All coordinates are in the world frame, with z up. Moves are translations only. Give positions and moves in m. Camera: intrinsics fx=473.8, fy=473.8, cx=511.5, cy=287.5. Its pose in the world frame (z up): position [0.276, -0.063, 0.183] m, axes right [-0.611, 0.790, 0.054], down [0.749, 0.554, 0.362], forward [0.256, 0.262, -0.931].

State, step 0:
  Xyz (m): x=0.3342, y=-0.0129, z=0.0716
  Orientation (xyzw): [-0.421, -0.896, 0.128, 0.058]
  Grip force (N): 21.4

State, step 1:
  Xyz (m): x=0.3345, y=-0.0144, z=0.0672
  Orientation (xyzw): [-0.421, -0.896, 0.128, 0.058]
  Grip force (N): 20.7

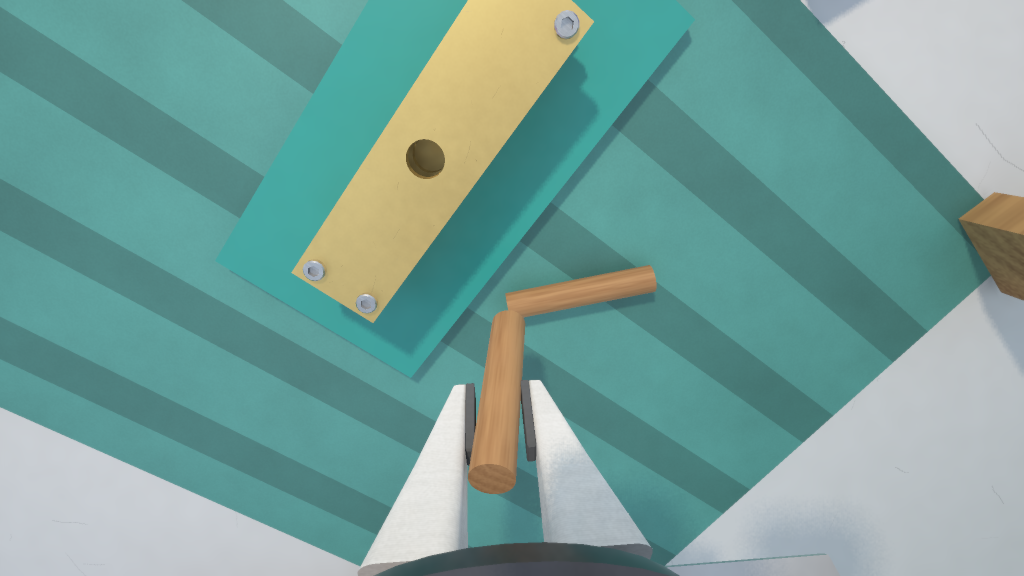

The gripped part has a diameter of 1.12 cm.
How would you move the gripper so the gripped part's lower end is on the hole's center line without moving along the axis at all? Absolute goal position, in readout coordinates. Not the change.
x=0.3070, y=-0.0666, z=0.0672
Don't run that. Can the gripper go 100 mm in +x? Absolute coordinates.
x=0.4345, y=-0.0144, z=0.0672
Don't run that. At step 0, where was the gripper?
x=0.3342, y=-0.0129, z=0.0716
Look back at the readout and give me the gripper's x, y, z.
x=0.3345, y=-0.0144, z=0.0672
